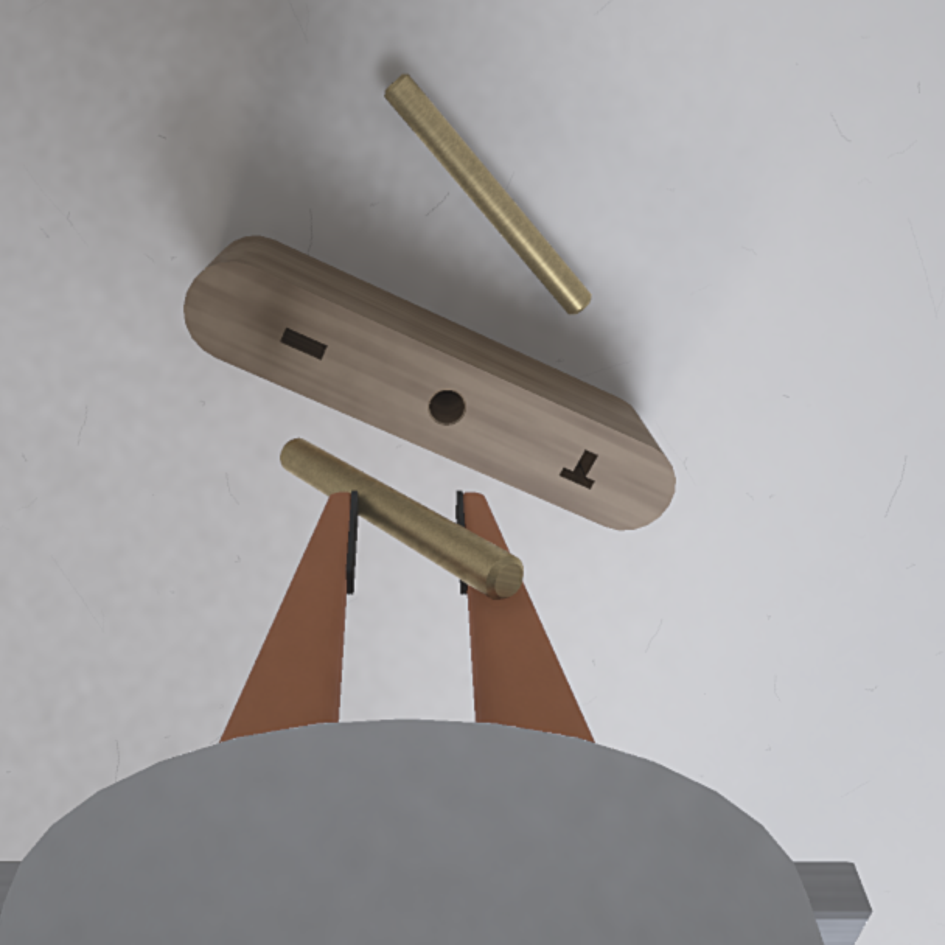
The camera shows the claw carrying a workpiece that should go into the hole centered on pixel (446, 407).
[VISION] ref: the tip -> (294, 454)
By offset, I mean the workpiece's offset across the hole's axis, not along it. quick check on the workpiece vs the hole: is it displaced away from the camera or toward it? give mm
away from the camera, 6 mm
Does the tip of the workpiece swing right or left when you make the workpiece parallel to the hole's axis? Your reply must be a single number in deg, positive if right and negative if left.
+33
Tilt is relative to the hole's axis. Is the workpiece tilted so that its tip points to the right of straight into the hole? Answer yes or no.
no
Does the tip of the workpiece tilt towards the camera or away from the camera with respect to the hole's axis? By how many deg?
away, 6 deg
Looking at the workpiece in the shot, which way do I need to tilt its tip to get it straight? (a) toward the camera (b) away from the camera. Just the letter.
a
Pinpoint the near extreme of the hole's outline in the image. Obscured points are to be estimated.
(448, 390)
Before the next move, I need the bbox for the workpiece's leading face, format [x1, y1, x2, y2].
[282, 441, 305, 466]
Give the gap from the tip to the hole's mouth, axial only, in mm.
18 mm
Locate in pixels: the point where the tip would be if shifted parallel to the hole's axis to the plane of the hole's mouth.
(303, 421)
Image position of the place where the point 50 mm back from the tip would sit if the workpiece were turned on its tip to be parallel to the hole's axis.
(255, 586)
